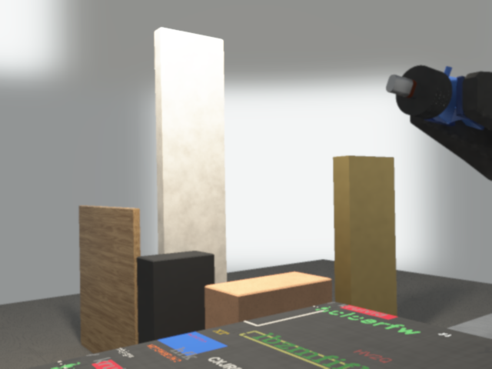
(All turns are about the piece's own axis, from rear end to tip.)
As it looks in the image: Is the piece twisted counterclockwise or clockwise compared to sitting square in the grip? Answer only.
clockwise

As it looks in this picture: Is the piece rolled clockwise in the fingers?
yes

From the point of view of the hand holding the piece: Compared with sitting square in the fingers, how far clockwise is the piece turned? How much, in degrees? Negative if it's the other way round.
-21

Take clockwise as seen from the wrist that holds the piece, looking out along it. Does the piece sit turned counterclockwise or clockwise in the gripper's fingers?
counterclockwise
